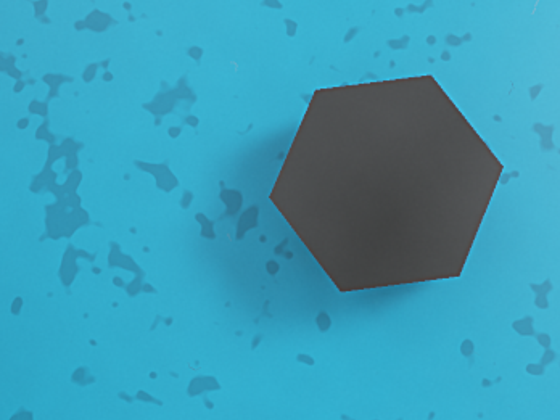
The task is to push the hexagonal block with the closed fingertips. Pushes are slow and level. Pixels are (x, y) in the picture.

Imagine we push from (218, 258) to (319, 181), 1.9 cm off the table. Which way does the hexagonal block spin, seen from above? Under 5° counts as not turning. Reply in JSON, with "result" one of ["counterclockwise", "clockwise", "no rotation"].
{"result": "clockwise"}
